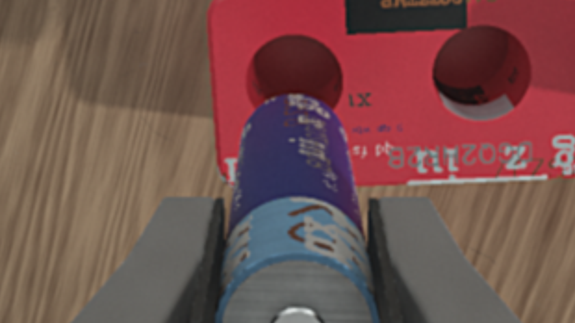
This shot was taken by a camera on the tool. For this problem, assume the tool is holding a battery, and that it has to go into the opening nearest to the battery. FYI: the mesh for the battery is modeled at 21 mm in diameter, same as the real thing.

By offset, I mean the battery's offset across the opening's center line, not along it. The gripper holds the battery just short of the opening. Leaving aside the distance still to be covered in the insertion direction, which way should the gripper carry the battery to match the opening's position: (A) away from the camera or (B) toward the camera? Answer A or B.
B
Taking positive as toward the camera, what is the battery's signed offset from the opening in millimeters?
-4.1 mm
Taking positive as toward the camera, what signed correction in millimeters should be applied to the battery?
+4.1 mm
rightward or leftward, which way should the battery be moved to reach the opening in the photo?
leftward
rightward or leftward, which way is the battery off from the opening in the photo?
rightward
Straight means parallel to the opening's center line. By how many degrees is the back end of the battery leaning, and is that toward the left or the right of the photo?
2°, toward the right.
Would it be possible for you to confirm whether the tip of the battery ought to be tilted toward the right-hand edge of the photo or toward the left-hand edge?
It ought to be tilted toward the right-hand edge.
